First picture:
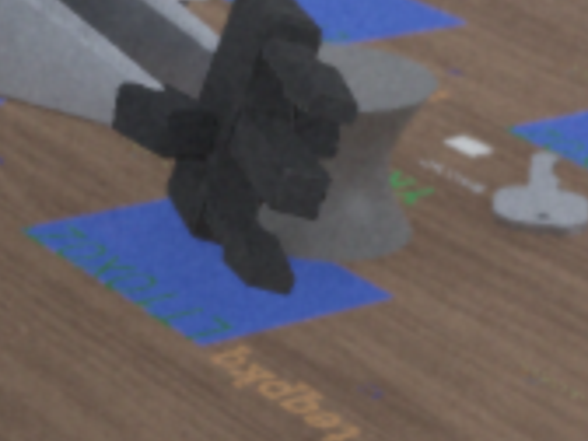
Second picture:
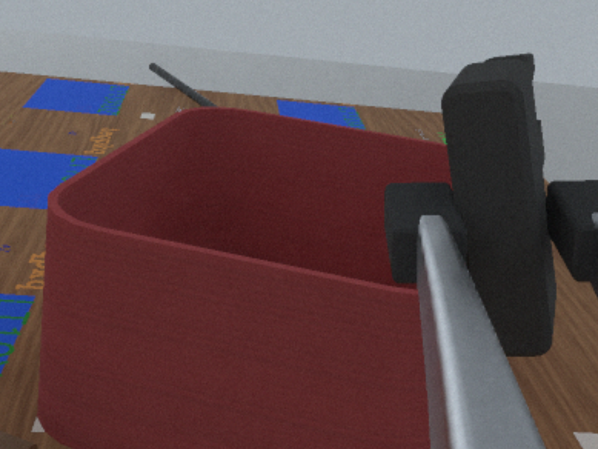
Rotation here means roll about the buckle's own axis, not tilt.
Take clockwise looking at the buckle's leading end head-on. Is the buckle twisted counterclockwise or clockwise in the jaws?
clockwise
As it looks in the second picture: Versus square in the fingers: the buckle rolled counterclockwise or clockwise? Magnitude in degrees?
counterclockwise, 8 degrees
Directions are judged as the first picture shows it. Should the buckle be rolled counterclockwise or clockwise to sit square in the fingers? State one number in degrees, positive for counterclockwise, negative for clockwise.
8
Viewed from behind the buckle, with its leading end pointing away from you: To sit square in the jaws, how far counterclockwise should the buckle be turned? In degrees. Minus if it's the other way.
-8
